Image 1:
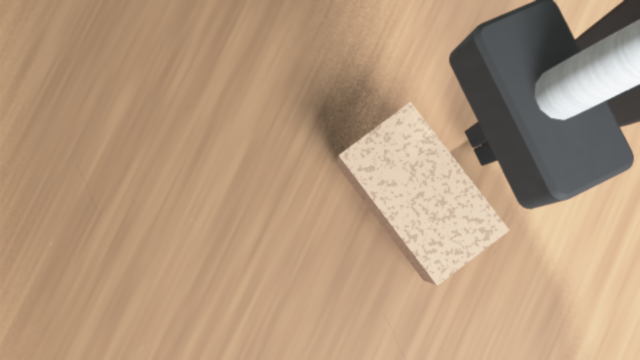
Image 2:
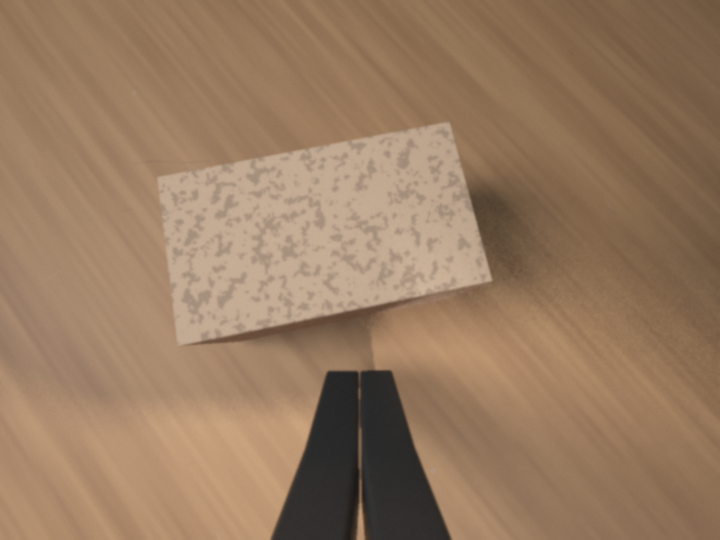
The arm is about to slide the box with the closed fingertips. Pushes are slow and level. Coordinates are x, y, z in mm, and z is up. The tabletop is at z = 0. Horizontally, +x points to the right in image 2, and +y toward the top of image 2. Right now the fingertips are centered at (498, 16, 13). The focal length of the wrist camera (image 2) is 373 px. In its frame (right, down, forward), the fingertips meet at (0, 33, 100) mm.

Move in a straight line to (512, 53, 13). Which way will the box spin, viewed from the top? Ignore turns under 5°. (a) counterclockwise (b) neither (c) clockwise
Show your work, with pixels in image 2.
The push goes from (359, 394) to (406, 260).
In image 2, it goes mostly up.
The center of mass is at (328, 248). Projected to the push's height, it's at (330, 254).
The push's line passes right of the center of mass.
Pushing up, right of the center of mass, turns it counterclockwise.
Answer: a
